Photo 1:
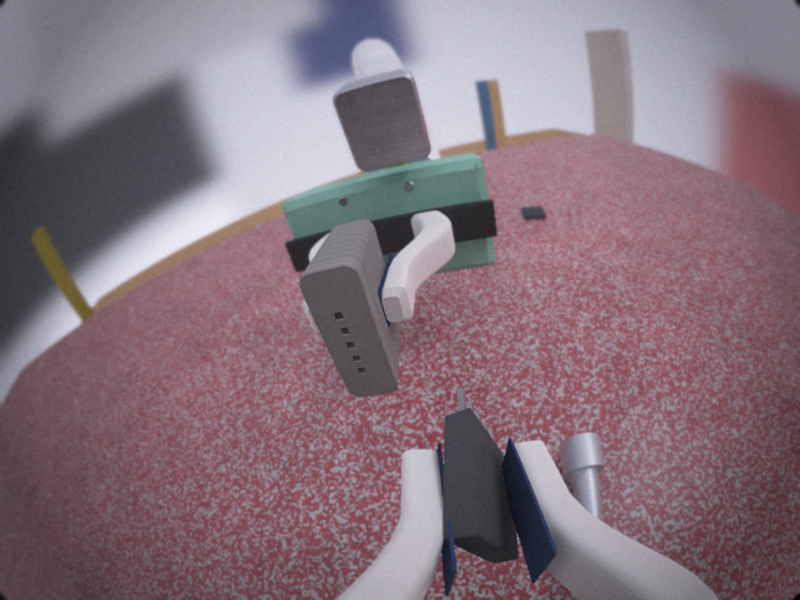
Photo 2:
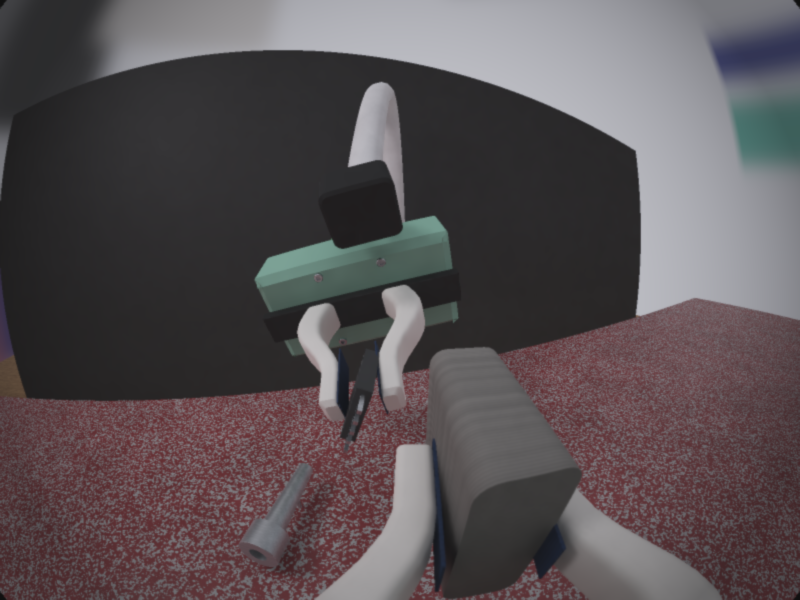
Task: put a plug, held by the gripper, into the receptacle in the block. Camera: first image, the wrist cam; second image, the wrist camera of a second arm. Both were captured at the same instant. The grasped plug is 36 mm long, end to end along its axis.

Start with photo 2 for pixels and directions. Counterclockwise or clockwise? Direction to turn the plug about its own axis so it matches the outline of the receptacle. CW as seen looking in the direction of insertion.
clockwise

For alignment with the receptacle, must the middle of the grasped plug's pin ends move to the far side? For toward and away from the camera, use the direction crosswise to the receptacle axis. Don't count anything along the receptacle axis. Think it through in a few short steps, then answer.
Photo 2: tip at [351, 433], receptacle at [460, 428]
Photo 1: tip at [477, 413], receptacle at [350, 345]
Let g be the gap along the axis, d the offset away from photo 2's camera, and s the offset to the right in photo 2
s ≈ -32.1 mm
In photo 2 it looks 9.1 mm out along the axis: 0.68 g - 0.7 d - 0.2 s = 9.1
In photo 1 it looks 10.9 mm out along the axis: 0.65 g + 0.69 d + 0.32 s = 10.9
Solving: g = 18.0 mm, d = 13.7 mm
=> no

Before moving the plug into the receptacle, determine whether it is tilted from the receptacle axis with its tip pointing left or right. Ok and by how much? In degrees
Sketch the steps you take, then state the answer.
Tip at [351, 433]
30 mm back along its center line: [362, 383]
If it were straight, that would be at [357, 386]
The difference has a component of 6.0 px right
At about 2.38 px/mm, that's 6.0 / 2.38 = 2.5 mm
Its back end leans asin(2.5 / 30) = 5° that way, so its tip points left
=> 5 deg left

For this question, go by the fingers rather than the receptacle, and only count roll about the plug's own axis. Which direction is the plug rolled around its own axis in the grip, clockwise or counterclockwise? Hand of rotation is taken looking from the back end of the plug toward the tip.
counterclockwise

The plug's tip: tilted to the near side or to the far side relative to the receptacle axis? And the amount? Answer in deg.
2 deg to the far side

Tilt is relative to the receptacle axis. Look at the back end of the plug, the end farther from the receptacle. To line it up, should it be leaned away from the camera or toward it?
Away

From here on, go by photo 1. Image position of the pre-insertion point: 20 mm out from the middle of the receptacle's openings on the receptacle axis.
[339, 399]

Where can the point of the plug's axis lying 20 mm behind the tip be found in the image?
[483, 482]

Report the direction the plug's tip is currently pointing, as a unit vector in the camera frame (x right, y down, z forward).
[0.10, -0.49, 0.86]

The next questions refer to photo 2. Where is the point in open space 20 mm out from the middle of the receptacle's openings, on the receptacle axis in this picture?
[446, 388]

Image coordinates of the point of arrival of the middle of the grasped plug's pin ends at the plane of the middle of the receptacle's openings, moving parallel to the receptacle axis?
[347, 472]

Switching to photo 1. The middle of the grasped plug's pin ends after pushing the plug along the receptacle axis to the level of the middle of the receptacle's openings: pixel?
[467, 366]

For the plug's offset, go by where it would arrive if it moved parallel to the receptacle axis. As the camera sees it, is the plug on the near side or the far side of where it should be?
the far side
